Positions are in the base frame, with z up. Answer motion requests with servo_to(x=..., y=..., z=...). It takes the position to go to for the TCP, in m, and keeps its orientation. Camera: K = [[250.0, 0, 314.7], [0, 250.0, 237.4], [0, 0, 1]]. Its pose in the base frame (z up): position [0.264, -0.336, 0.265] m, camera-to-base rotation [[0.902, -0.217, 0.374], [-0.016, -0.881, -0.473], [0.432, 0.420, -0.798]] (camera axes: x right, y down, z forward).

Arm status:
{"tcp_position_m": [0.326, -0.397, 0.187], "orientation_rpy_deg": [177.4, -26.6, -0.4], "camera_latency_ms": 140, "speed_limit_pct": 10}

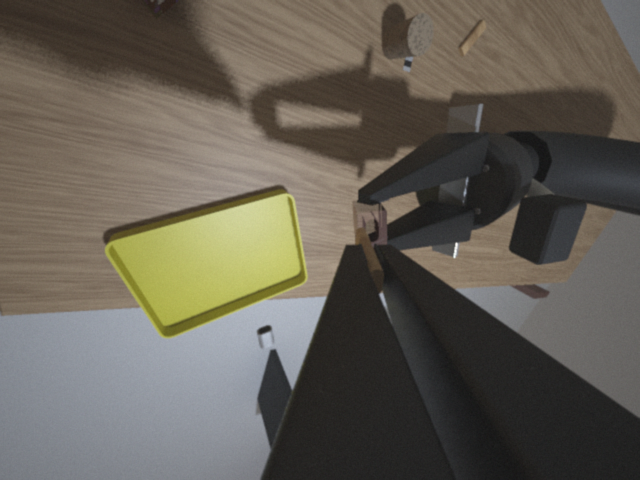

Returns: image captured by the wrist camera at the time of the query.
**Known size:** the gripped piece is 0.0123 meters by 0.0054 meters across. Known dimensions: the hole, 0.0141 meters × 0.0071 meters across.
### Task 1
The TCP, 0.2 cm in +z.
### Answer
servo_to(x=0.326, y=-0.397, z=0.189)
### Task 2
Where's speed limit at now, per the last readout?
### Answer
10%
